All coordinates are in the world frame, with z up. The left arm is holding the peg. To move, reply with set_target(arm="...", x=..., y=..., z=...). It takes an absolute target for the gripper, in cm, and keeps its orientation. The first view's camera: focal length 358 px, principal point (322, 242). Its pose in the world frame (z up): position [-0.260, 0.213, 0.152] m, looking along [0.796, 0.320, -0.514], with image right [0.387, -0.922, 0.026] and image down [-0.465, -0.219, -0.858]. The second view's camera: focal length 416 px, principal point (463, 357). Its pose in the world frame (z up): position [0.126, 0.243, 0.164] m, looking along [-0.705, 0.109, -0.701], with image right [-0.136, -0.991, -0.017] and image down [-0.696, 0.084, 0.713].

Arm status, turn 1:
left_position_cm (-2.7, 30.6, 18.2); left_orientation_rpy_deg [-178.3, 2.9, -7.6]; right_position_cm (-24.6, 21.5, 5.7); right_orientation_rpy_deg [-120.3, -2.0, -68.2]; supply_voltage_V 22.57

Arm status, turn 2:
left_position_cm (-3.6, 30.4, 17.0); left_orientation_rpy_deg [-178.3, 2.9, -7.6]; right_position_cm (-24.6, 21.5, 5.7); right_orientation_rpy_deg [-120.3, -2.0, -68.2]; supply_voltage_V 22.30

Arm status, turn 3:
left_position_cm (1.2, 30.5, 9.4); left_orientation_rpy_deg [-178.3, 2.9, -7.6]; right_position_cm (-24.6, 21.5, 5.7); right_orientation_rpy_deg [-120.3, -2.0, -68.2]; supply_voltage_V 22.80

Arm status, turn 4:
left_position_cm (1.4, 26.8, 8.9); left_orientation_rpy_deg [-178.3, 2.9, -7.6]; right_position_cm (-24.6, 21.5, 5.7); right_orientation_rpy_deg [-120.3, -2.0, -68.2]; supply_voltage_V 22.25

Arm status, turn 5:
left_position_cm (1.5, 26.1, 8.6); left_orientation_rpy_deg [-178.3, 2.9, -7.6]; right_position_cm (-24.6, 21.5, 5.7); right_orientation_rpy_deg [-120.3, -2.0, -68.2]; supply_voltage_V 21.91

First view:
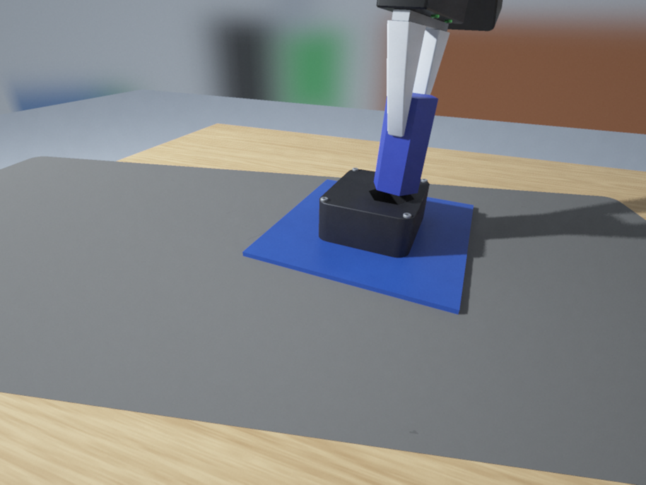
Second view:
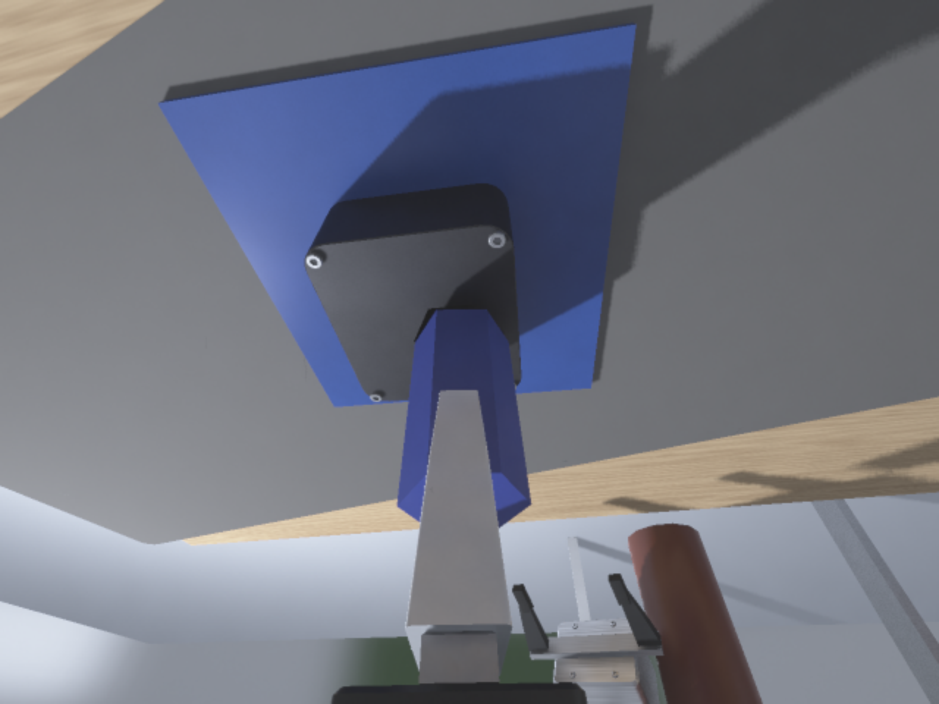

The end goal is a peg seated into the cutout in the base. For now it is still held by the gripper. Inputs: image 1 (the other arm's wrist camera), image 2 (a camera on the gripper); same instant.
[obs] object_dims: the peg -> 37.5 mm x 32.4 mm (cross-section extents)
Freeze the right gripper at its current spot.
set_target(arm="right", x=-24.6, y=21.5, z=5.7)
